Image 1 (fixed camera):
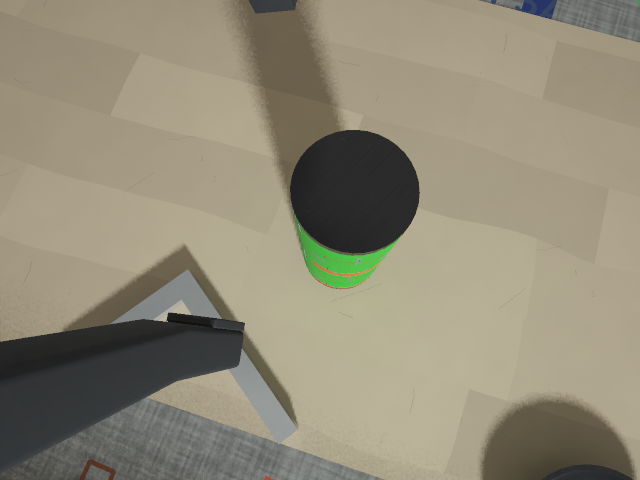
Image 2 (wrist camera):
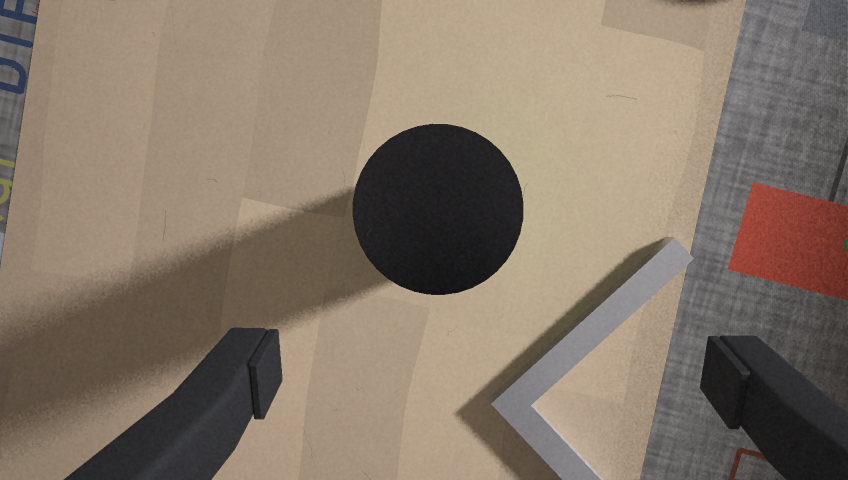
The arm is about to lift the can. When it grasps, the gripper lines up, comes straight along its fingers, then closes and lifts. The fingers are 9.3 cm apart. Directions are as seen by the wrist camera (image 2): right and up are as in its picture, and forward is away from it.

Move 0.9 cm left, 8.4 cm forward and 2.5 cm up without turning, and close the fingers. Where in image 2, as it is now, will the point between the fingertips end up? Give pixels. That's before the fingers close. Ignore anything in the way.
(438, 244)

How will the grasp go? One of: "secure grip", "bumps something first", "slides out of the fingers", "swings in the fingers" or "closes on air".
secure grip

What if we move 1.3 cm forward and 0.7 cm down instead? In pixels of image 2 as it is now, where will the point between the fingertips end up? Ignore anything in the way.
(483, 378)

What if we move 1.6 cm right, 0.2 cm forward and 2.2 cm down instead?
(558, 453)

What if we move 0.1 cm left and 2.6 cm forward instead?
(475, 339)
